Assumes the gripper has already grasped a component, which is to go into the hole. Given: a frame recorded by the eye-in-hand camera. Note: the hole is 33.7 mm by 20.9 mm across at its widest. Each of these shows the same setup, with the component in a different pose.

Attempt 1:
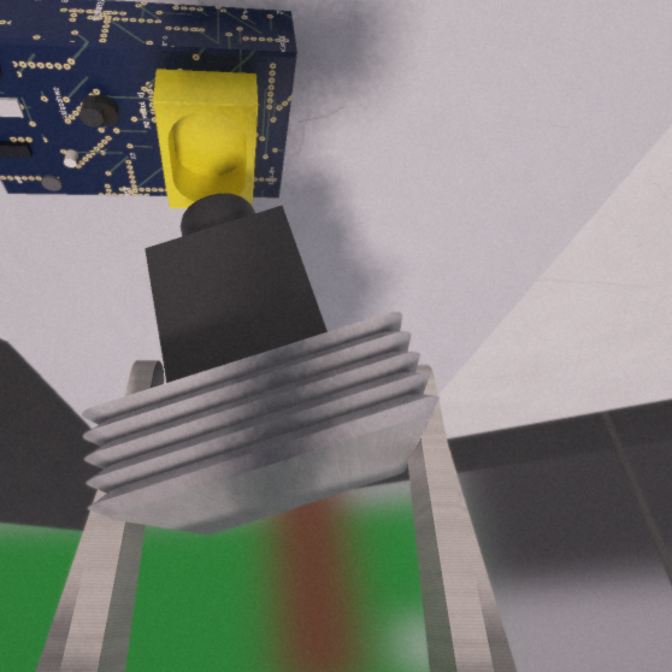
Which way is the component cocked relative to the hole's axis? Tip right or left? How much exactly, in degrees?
left, 12 degrees
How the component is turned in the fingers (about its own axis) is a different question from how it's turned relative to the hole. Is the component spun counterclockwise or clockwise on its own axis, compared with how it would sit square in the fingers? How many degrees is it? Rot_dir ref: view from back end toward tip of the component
counterclockwise, 9 degrees
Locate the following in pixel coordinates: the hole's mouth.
(208, 162)
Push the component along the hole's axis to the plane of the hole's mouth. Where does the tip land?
(223, 156)
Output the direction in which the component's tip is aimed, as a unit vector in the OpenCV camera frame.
[-0.27, -0.83, 0.49]

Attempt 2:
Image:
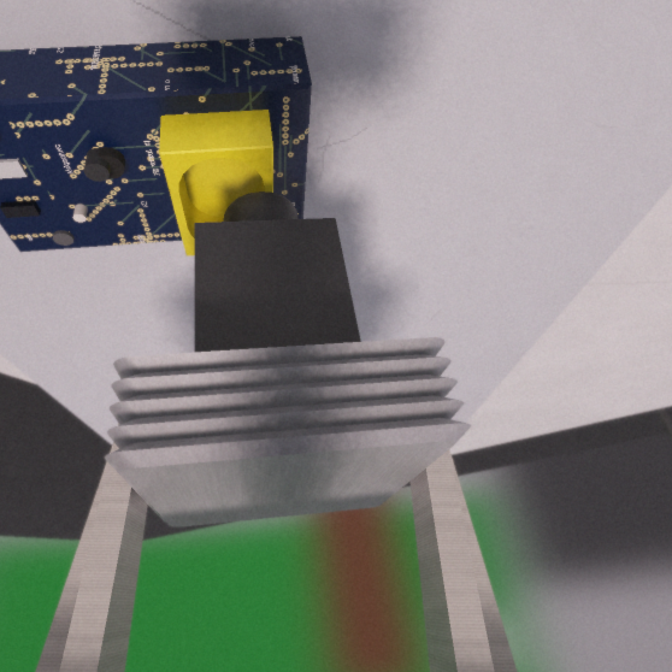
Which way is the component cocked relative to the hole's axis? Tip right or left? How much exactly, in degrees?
0 degrees
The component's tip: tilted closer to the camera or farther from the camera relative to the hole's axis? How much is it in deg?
0 degrees
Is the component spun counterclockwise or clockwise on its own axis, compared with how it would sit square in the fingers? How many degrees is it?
clockwise, 3 degrees
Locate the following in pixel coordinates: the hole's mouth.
(224, 208)
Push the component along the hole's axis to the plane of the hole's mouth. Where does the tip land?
(257, 207)
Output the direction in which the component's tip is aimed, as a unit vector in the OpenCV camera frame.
[-0.10, -0.84, 0.54]

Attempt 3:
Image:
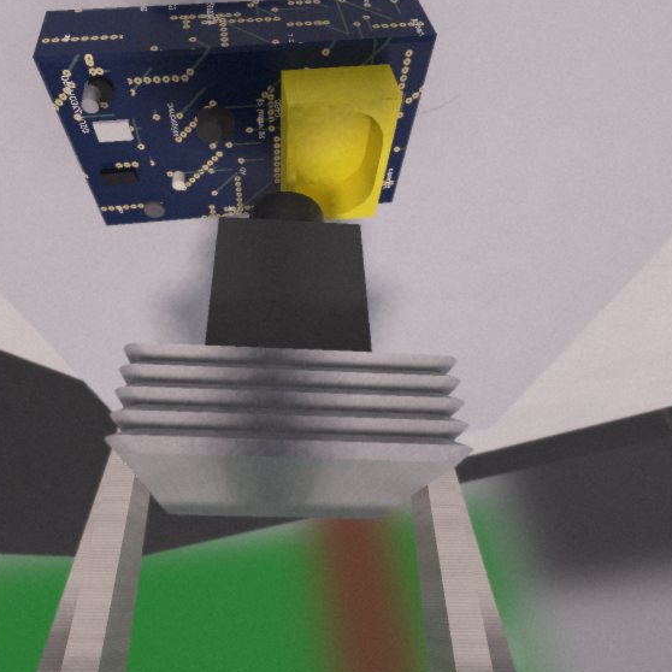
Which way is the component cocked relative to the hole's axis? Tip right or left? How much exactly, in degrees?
right, 8 degrees
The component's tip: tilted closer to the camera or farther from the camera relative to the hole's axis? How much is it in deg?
0 degrees
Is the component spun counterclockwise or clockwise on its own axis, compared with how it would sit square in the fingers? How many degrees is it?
clockwise, 3 degrees
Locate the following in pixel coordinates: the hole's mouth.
(337, 169)
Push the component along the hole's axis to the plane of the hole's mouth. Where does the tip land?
(279, 198)
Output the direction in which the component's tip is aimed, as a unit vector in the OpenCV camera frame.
[0.01, -0.84, 0.54]

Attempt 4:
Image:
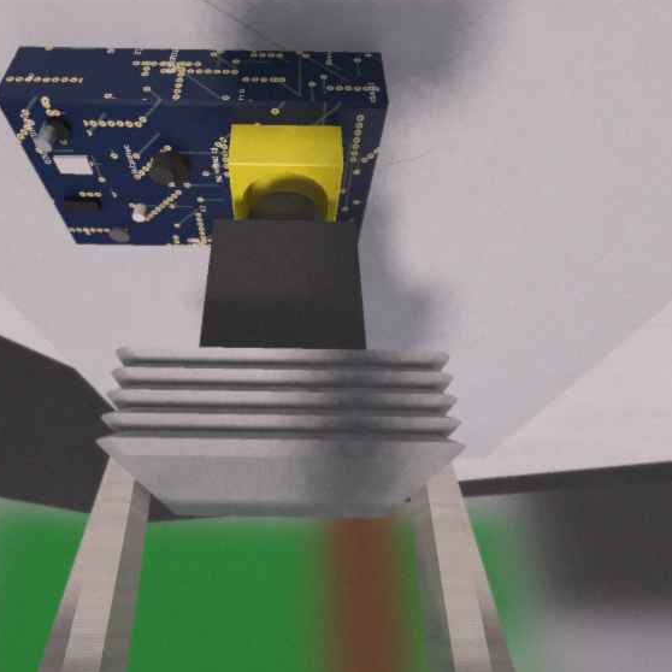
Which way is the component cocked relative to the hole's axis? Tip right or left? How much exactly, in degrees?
0 degrees
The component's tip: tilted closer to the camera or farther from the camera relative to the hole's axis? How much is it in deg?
0 degrees
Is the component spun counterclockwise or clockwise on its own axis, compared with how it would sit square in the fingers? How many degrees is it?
0 degrees
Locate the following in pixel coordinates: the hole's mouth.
(284, 222)
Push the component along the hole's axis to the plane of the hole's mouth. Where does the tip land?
(284, 222)
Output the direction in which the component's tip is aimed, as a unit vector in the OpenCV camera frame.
[0.01, -0.84, 0.54]

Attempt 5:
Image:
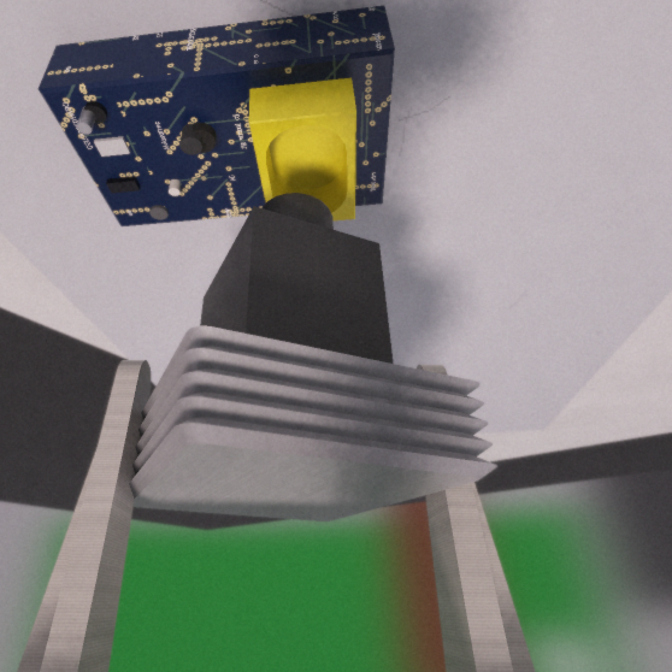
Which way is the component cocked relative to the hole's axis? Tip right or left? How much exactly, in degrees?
right, 2 degrees
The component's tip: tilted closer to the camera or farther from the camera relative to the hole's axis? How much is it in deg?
0 degrees
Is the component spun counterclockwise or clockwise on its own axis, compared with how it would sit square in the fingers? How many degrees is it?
clockwise, 23 degrees
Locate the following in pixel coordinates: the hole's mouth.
(308, 176)
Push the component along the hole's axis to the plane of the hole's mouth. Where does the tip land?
(283, 179)
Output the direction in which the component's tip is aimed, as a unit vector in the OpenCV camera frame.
[0.01, -0.84, 0.54]

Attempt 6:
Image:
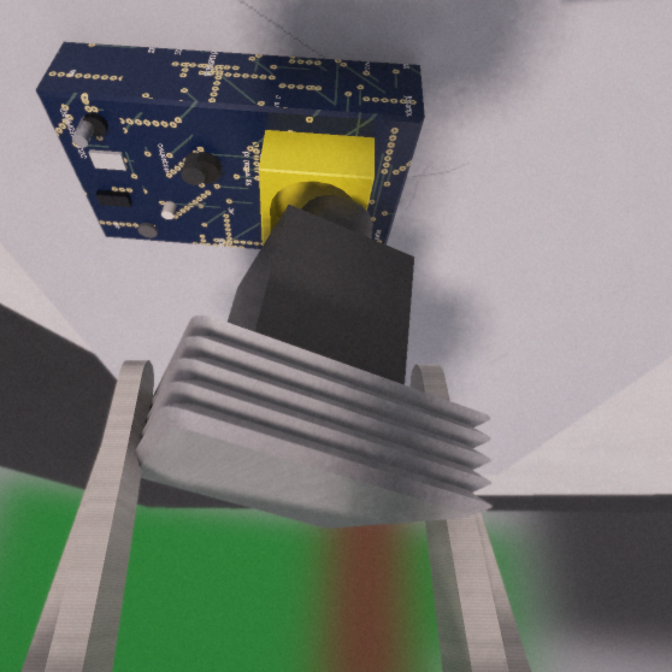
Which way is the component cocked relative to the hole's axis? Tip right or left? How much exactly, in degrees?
right, 6 degrees
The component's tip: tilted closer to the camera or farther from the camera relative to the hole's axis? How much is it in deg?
0 degrees
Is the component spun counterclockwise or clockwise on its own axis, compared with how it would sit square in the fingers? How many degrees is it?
clockwise, 20 degrees
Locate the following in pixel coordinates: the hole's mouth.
(311, 229)
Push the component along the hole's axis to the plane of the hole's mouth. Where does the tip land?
(324, 226)
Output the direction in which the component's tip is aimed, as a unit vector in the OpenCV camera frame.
[0.20, -0.83, 0.52]

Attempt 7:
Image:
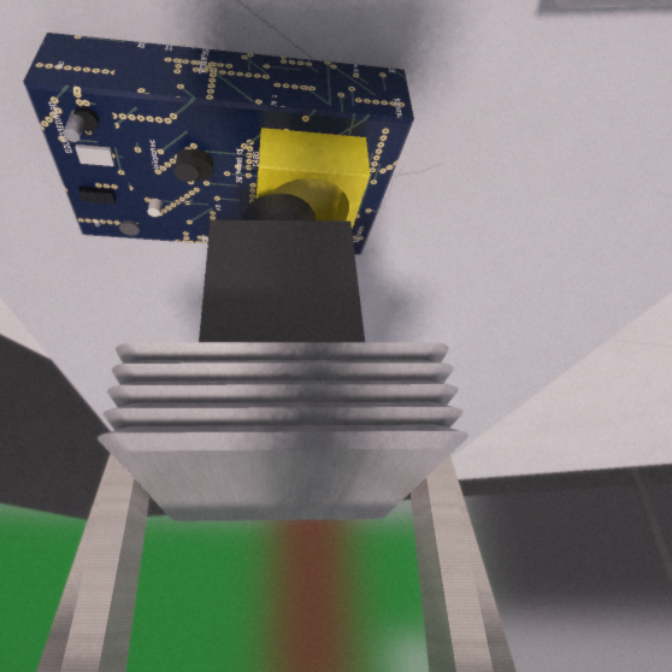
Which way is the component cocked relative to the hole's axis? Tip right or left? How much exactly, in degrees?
left, 2 degrees
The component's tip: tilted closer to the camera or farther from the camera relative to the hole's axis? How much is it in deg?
farther, 2 degrees
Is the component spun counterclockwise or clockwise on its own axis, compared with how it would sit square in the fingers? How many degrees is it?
clockwise, 1 degree
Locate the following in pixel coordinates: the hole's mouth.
(303, 226)
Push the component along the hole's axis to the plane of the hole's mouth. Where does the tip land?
(279, 220)
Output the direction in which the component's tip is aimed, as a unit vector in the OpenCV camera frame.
[-0.02, -0.83, 0.56]

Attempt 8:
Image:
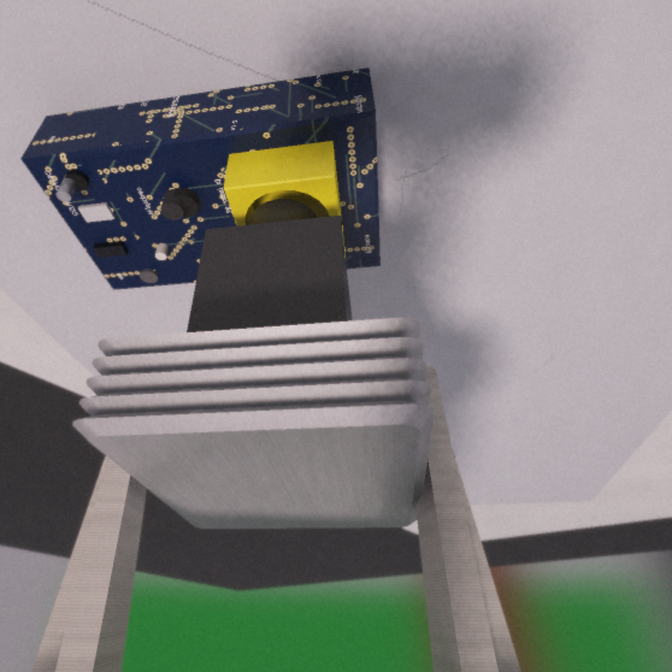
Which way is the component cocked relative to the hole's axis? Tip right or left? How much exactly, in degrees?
0 degrees
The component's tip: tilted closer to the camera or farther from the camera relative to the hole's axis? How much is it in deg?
0 degrees
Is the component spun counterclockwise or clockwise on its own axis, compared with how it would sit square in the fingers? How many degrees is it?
counterclockwise, 10 degrees
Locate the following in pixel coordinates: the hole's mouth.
(291, 241)
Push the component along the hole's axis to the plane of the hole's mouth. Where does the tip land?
(288, 242)
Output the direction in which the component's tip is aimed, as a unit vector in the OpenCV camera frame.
[0.03, -0.78, 0.62]
